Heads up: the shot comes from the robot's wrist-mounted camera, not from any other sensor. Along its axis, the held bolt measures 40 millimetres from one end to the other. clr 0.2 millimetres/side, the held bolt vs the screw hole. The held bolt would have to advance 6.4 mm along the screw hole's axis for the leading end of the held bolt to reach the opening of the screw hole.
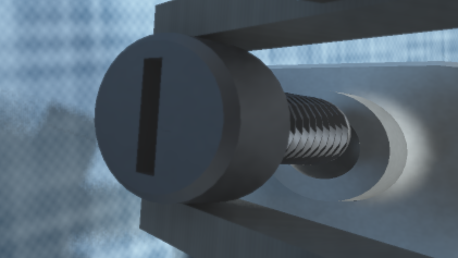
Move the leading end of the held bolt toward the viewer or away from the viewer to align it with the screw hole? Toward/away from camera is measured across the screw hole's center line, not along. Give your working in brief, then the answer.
Tip at (310, 130), screw hole at (318, 144)
Gap along the axis ≈ 6.4 mm
Pushed straight in, it lands at (330, 132)
Its miss has a component of 12.0 px toward the viewer
Scale that way ≈ 6.54 px/mm
Offset = 12.0 / 6.54 = 1.8 mm
=> away
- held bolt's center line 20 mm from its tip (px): (240, 124)
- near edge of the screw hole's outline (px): (360, 148)
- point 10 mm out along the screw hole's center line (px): (287, 142)
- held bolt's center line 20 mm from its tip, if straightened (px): (240, 124)
